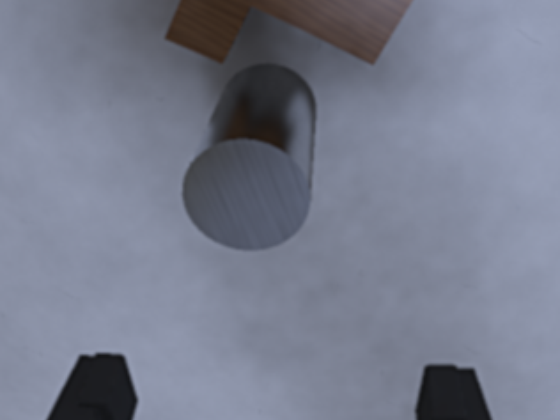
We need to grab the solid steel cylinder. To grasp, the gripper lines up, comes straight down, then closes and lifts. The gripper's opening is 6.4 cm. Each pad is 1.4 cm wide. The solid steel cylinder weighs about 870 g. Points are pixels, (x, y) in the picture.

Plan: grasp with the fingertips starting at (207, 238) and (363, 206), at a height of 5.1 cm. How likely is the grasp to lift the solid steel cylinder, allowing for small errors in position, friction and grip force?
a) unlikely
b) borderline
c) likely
a
